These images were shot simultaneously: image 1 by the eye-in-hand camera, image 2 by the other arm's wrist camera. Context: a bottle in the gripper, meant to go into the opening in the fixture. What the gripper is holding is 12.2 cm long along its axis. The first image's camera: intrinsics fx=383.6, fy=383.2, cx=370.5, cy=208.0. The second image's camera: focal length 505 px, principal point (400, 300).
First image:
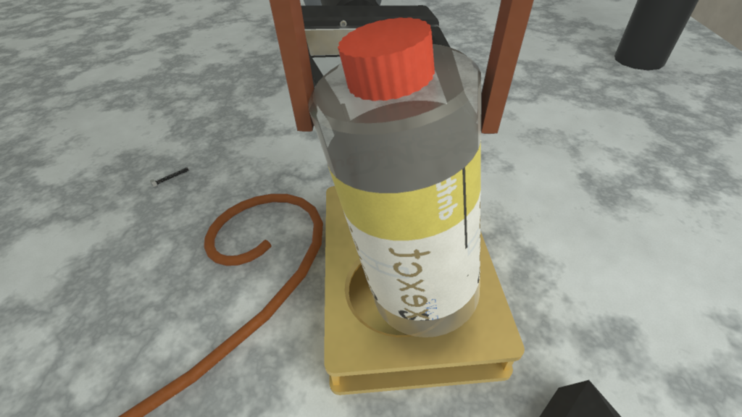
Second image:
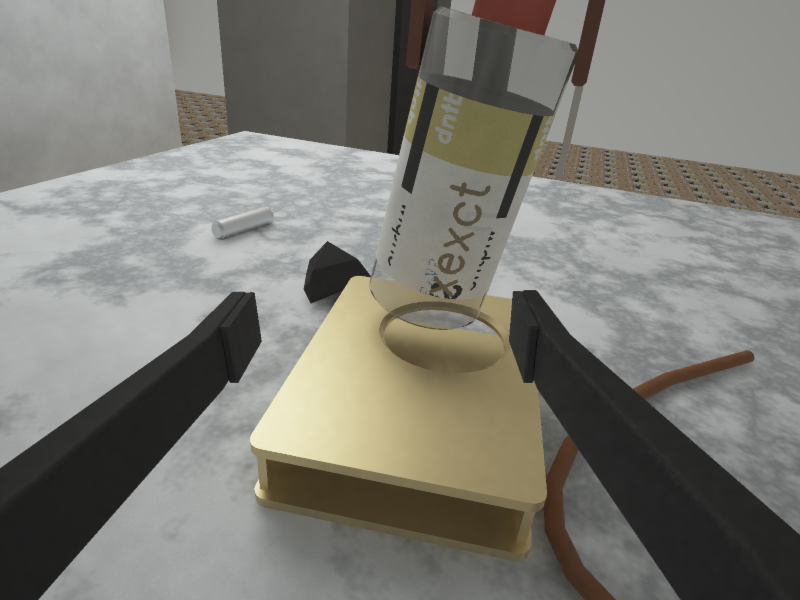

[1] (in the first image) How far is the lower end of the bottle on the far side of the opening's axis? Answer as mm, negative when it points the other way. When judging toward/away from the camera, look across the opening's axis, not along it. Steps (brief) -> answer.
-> The first image: leading end at (425, 290), opening at (399, 286)
The second image: leading end at (423, 298), opening at (444, 333)
Let g be the gap along the axis, d the offset away from the first image's camera, and s the offset to the right in the first image
s ≈ 13.5 mm
In the first image it looks -1.2 mm out along the axis: 0.56 g + 0.83 d - 0.05 s = -1.2
In the second image it looks 14.0 mm out along the axis: 0.85 g - 0.51 d + 0.14 s = 14.0
Solving: g = 9.9 mm, d = -7.3 mm
So: -7.3
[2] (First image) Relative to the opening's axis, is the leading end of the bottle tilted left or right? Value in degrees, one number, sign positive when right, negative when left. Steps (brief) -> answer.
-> Leading end at (425, 290)
50 mm back along its center line: (414, 220)
If it were straight, that would be at (435, 219)
The difference has a component of 21.1 px left
At about 2.55 px/mm, that's 21.1 / 2.55 = 8.3 mm
Its top leans asin(8.3 / 50) = 10° that way, so its leading end points right
So: 10
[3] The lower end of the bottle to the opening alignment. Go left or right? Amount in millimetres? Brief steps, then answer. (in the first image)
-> Leading end at (425, 290), opening at (399, 286)
Gap along the axis ≈ 9.9 mm
Pushed straight in, it lands at (424, 301)
Its miss has a component of 26.5 px right
Scale that way ≈ 1.97 px/mm
Offset = 26.5 / 1.97 = 13.5 mm
So: left, 13.5 mm
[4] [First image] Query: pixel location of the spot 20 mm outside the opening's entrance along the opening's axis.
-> (400, 262)
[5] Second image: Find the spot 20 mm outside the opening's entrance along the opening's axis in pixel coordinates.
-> (449, 292)
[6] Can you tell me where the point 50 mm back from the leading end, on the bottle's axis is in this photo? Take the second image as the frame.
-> (456, 193)
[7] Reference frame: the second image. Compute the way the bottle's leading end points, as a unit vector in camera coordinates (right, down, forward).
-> [-0.23, 0.83, 0.51]
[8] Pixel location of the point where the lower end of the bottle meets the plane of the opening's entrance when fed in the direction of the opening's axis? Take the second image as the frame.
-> (421, 317)
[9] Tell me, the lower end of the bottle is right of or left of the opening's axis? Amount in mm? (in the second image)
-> left, 10.8 mm
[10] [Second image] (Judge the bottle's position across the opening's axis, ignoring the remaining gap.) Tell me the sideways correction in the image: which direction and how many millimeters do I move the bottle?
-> Right, 10.8 mm
